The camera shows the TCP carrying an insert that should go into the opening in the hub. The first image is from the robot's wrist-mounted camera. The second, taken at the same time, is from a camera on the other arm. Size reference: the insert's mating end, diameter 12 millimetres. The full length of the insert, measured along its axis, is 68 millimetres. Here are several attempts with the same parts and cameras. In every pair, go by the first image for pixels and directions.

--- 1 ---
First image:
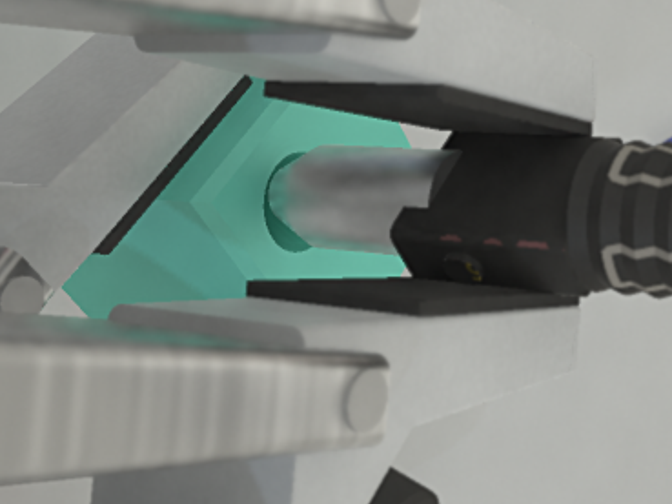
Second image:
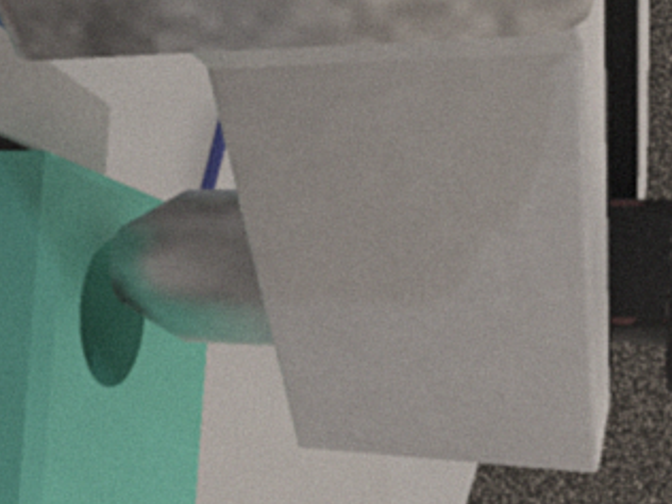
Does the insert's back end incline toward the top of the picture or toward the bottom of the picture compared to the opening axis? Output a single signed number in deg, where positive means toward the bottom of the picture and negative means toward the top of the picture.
0
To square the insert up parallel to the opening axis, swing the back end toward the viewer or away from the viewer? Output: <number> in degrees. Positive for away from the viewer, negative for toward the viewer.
0
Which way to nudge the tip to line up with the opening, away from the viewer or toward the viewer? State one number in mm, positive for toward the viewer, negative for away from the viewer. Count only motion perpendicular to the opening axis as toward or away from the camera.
-4
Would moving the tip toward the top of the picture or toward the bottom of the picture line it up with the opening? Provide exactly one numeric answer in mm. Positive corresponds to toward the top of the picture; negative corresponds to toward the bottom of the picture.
-1
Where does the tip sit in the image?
(288, 193)
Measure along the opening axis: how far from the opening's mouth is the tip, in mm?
2 mm

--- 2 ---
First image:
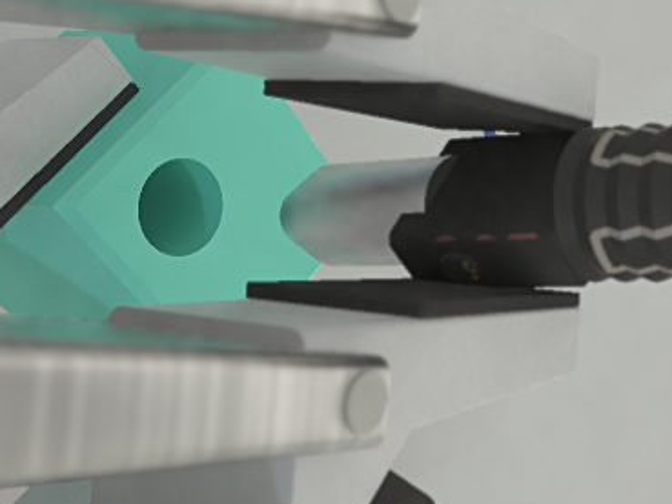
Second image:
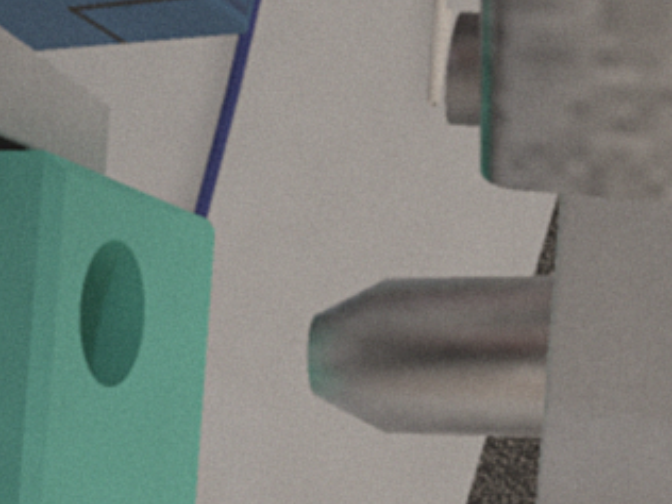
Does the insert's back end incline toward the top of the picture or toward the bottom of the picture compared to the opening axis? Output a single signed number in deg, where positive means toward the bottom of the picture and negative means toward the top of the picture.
-5
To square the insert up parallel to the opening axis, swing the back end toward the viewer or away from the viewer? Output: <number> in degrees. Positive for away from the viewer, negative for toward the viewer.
-1
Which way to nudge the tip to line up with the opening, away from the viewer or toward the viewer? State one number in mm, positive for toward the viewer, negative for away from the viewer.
+3
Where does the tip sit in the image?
(300, 216)
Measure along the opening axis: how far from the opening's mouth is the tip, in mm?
17 mm

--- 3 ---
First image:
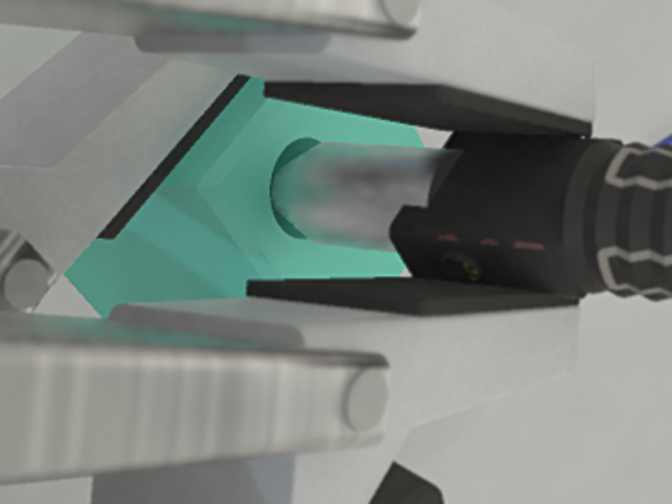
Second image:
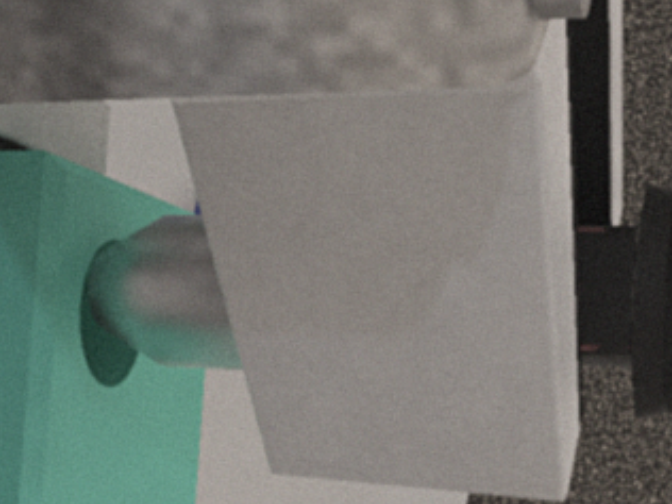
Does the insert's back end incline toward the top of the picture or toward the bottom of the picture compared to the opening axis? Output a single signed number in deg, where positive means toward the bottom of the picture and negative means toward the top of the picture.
+1
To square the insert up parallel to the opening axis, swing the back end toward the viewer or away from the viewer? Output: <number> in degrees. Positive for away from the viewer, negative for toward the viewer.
+1
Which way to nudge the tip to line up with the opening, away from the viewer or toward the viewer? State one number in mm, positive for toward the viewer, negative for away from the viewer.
-3
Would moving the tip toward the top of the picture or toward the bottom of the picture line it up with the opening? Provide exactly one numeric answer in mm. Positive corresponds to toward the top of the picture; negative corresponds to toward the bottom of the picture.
0
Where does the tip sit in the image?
(291, 189)
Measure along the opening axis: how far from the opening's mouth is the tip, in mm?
0 mm

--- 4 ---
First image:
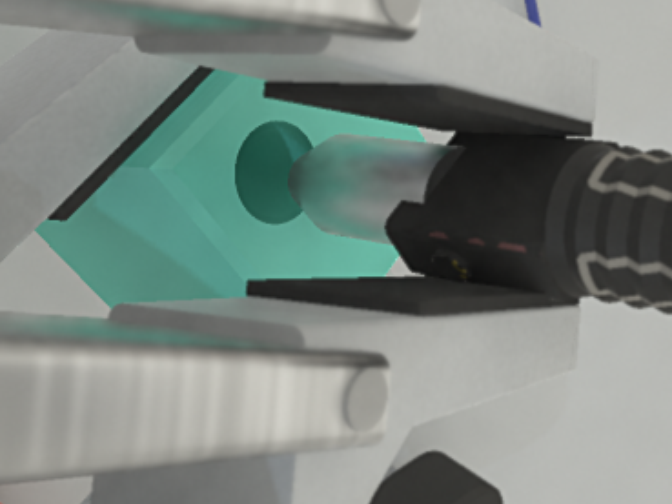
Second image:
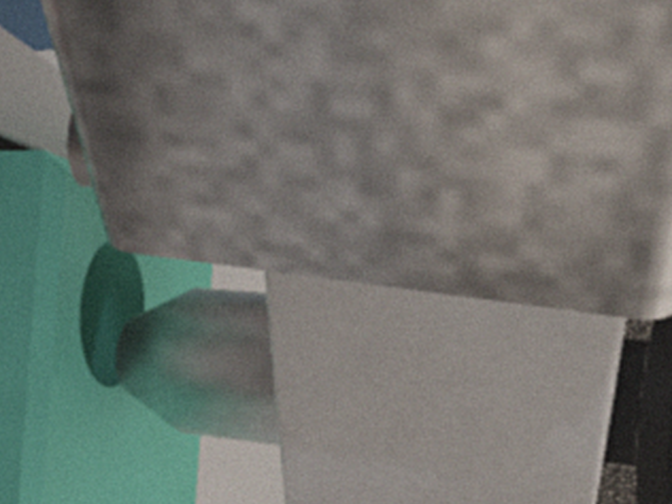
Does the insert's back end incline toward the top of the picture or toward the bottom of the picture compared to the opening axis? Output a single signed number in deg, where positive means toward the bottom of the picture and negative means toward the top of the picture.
+3
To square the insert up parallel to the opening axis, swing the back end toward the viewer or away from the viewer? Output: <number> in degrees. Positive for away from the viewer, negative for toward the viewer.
0
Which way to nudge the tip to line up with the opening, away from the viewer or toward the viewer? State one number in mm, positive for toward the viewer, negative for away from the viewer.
+4
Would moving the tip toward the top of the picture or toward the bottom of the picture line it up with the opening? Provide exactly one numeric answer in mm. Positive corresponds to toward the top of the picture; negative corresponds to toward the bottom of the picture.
+1
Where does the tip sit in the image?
(309, 179)
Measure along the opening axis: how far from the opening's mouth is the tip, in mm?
1 mm

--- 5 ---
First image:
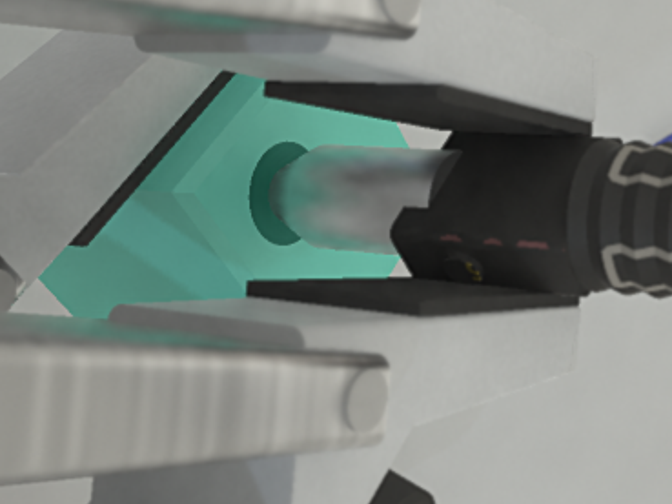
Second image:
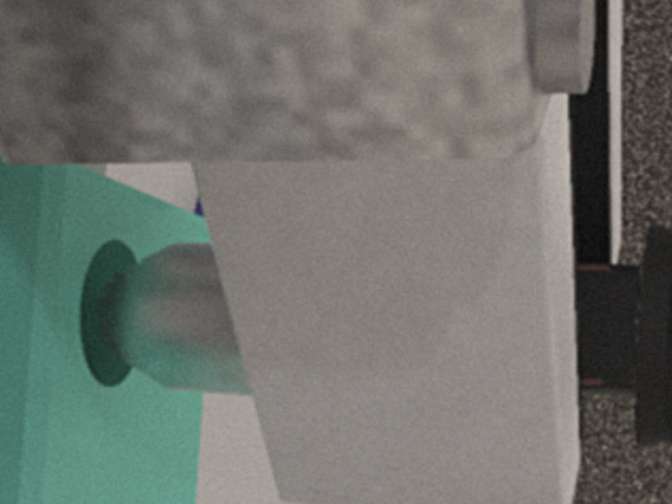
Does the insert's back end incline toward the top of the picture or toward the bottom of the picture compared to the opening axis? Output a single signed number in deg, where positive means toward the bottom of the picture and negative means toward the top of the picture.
0
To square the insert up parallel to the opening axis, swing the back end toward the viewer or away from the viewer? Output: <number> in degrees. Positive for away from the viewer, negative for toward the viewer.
0
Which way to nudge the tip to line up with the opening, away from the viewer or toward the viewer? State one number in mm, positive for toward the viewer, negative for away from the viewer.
0
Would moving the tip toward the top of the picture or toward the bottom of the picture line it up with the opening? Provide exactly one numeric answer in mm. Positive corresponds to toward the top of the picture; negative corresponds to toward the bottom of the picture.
0
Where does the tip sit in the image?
(288, 193)
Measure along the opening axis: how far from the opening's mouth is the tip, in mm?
0 mm

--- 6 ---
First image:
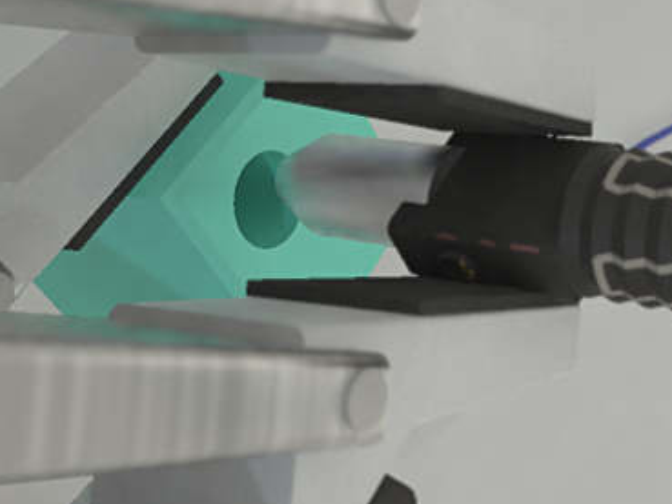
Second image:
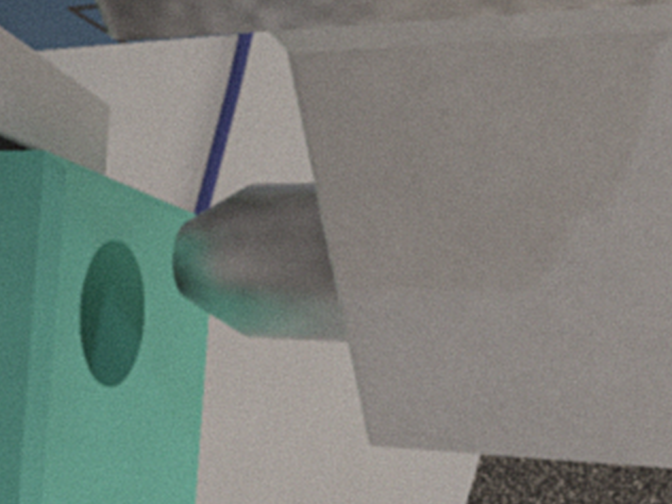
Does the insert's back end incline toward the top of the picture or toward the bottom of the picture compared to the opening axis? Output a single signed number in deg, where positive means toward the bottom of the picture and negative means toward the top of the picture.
+3
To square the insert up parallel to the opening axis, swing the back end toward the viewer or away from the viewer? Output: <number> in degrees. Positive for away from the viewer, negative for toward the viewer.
+3
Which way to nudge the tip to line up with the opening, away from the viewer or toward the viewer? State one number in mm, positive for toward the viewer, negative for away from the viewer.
-4
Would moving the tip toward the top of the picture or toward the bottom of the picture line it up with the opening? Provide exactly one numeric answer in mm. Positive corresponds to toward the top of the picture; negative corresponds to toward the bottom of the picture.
-3
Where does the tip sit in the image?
(295, 179)
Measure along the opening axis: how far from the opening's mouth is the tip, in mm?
7 mm
